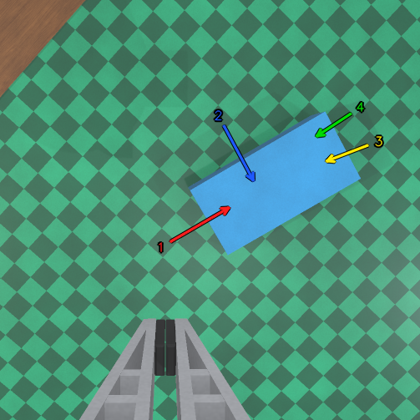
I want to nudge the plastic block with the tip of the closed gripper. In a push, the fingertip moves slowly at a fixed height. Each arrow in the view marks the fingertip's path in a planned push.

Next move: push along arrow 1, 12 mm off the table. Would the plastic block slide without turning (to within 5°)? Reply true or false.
true
